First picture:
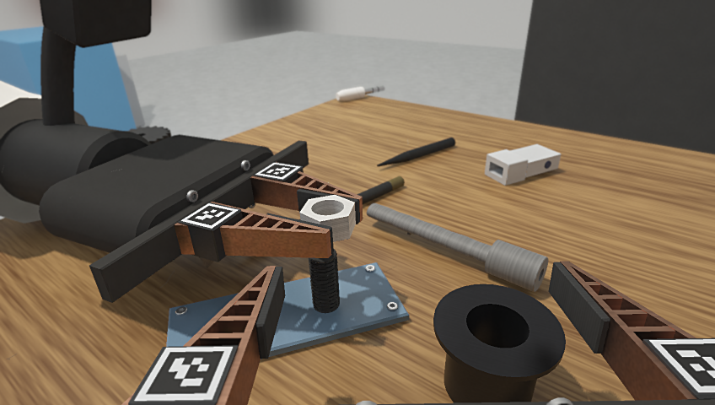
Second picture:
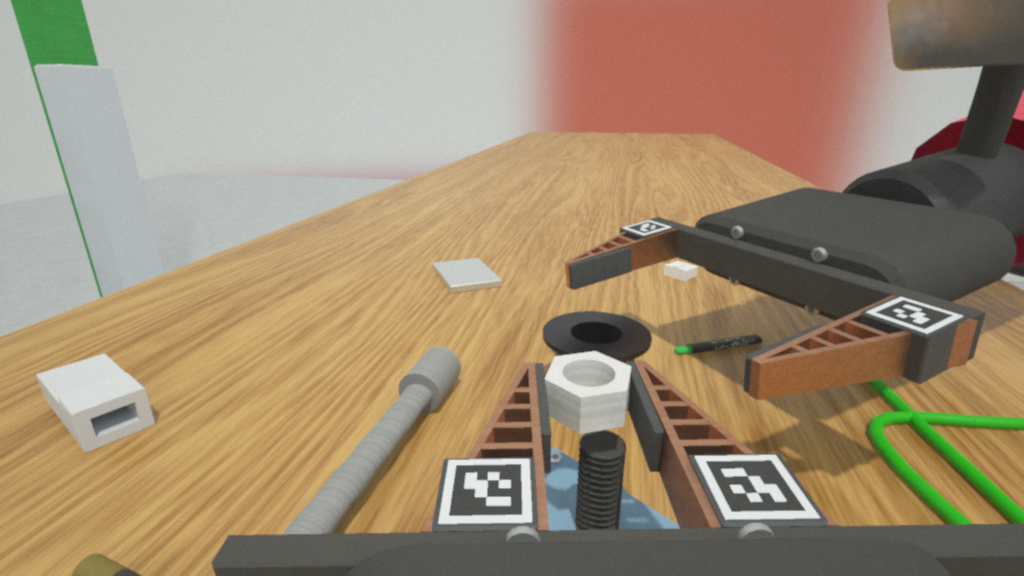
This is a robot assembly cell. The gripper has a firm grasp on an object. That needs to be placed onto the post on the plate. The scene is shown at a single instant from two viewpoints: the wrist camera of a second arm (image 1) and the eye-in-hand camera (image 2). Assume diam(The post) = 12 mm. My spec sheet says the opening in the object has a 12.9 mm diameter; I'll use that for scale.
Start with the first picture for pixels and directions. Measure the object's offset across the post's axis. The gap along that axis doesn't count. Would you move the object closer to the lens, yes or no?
Yes
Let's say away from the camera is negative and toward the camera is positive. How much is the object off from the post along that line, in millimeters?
-2.7 mm
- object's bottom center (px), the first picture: (329, 229)
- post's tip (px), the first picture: (322, 253)
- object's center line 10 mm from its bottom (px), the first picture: (327, 207)
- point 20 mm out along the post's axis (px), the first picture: (318, 210)
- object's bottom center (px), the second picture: (587, 408)
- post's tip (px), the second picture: (602, 442)
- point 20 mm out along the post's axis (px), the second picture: (607, 373)
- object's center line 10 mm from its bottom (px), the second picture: (588, 373)
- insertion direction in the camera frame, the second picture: [0.00, 0.94, 0.35]
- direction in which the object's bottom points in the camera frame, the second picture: [0.02, 0.93, 0.37]
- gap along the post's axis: 9.2 mm
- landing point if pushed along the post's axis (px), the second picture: (585, 438)
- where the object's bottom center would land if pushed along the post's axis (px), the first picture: (330, 248)
